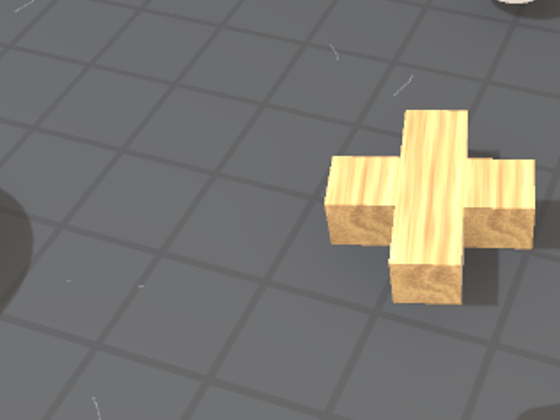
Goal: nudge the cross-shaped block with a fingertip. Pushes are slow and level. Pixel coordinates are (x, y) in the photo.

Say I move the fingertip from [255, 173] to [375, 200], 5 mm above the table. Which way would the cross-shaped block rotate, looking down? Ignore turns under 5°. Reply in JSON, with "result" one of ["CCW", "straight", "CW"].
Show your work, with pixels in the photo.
In the photo, it goes mostly right.
The center of mass is at [432, 202]. Projected to the push's height, it's at [432, 213].
The push's line passes through the center of mass.
Pushing right, through the center of mass, slides it with almost no turn.
Answer: {"result": "straight"}
